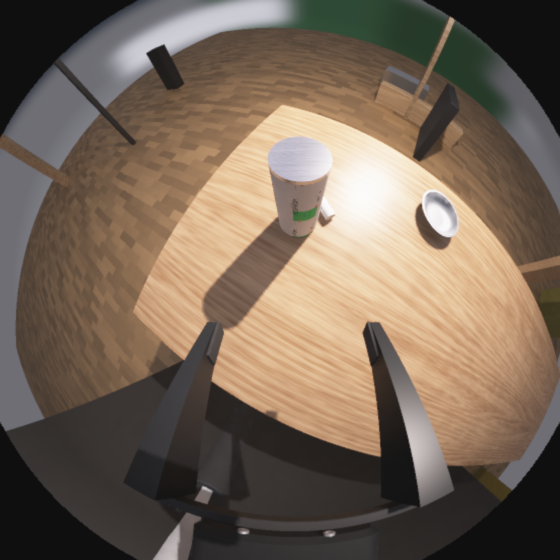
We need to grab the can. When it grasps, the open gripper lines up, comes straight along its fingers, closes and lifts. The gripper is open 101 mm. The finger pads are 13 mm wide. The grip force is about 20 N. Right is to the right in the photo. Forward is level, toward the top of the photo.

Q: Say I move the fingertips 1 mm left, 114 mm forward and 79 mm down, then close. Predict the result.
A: It slips out as the fingers close.

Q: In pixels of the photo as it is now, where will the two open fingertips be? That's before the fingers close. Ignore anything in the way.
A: [249, 221] and [333, 220]

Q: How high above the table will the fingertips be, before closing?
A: 46 mm
